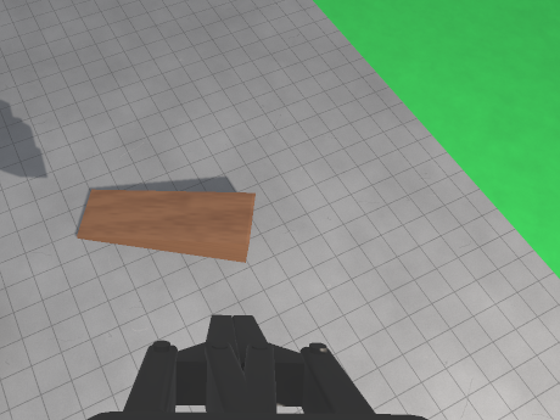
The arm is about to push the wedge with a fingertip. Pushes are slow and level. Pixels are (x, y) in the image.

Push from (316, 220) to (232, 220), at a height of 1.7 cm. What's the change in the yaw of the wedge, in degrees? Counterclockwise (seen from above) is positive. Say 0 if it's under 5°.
0
